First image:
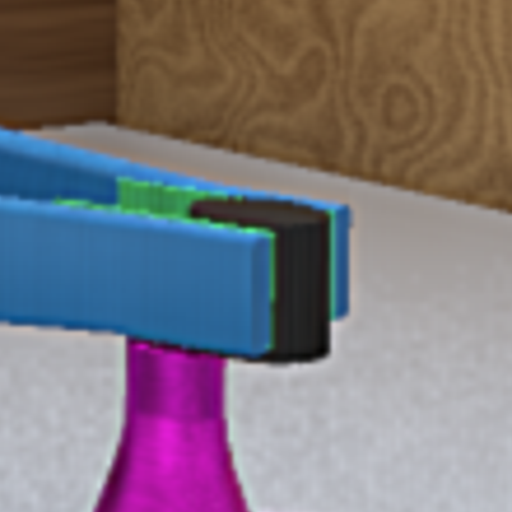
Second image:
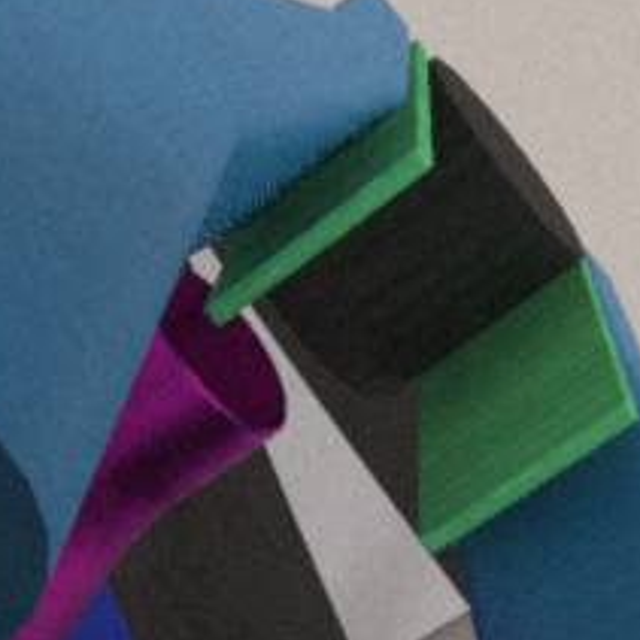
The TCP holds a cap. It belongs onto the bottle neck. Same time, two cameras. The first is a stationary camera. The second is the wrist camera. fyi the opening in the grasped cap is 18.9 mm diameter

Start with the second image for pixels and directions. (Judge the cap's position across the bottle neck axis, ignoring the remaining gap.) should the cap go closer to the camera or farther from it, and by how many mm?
closer to the camera, 19.3 mm
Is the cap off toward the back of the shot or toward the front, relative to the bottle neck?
Toward the back
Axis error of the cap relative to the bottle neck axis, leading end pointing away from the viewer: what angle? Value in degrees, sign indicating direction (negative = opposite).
0
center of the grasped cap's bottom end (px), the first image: (257, 346)
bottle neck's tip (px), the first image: (176, 340)
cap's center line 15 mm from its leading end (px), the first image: (258, 261)
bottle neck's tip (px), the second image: (222, 346)
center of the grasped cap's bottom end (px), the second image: (317, 299)
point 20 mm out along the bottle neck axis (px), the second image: (405, 210)
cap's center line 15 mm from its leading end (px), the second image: (436, 211)
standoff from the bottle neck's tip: 3.3 mm
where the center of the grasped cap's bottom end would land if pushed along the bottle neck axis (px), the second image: (291, 318)
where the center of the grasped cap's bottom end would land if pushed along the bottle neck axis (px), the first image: (256, 365)
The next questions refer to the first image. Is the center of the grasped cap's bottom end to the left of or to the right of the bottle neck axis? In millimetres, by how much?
13.9 mm right
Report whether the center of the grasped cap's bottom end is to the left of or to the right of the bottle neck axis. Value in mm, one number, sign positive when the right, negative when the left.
+13.9
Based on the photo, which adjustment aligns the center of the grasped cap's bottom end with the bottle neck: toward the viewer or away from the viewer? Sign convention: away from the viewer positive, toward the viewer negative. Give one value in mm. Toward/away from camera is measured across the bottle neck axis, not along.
+13.5
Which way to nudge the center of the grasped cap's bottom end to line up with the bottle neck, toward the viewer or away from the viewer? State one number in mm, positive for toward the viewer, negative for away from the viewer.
-13.5
